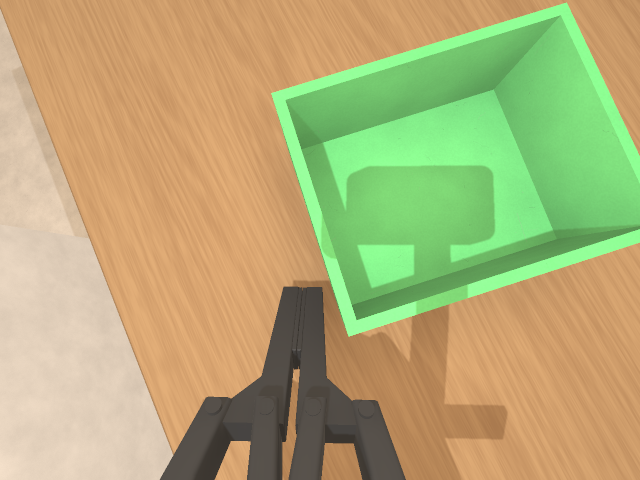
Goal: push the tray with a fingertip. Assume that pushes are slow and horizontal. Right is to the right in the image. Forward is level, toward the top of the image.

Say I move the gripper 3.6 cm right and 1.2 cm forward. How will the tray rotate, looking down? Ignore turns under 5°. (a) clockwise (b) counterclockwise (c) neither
b

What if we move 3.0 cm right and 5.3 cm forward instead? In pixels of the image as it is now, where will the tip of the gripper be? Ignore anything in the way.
(368, 181)
